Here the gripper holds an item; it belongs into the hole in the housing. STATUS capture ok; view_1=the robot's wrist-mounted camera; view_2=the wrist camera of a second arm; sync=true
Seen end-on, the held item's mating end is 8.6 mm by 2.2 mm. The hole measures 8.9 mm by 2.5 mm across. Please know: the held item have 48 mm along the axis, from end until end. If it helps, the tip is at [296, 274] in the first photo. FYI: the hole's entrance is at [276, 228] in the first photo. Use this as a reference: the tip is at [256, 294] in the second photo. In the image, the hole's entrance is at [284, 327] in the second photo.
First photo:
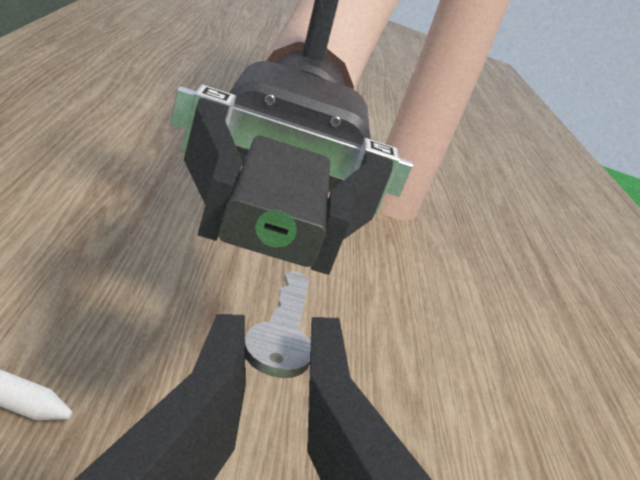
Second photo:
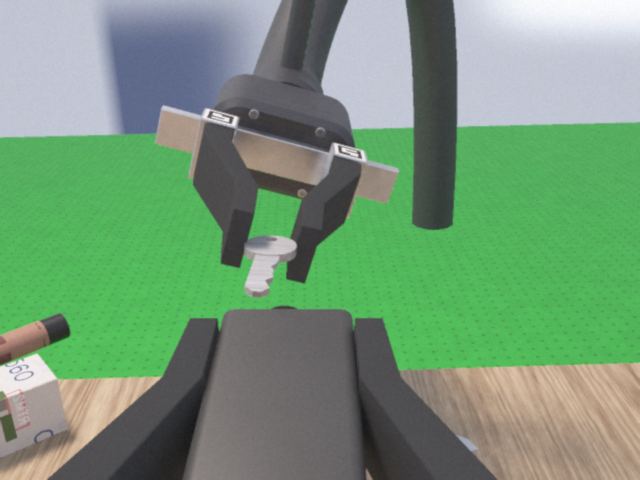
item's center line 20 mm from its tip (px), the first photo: [287, 310]
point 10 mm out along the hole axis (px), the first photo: [273, 241]
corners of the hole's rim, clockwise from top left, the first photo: [265, 222], [289, 229], [287, 235], [263, 228]
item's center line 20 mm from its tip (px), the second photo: [264, 269]
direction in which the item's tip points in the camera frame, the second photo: [-0.04, 0.36, -0.93]
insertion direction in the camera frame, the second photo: [0.00, 0.43, -0.90]
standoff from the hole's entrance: 23 mm
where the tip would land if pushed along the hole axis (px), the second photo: [249, 334]
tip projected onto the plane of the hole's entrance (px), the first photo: [300, 242]
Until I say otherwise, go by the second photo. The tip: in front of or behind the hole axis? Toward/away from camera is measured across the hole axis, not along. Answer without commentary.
behind
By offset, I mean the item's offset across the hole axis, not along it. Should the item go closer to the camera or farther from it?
Closer
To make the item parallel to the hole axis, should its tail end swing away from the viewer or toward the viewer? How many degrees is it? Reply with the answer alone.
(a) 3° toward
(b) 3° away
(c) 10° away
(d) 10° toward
a
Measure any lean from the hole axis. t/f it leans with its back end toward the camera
false
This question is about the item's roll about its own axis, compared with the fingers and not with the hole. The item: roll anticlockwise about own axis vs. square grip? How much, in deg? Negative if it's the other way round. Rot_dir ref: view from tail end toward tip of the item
-13
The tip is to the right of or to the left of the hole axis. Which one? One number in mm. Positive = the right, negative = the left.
-10
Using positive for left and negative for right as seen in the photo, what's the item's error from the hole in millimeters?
+10 mm
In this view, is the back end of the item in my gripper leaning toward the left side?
No
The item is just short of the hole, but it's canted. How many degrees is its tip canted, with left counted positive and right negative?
+3°
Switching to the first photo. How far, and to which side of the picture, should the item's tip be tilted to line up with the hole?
3° to the left
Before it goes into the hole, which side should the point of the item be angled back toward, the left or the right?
It should be angled back toward the left.
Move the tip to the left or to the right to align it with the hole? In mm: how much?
left, 10 mm
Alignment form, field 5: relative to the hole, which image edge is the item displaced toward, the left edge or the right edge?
Right edge
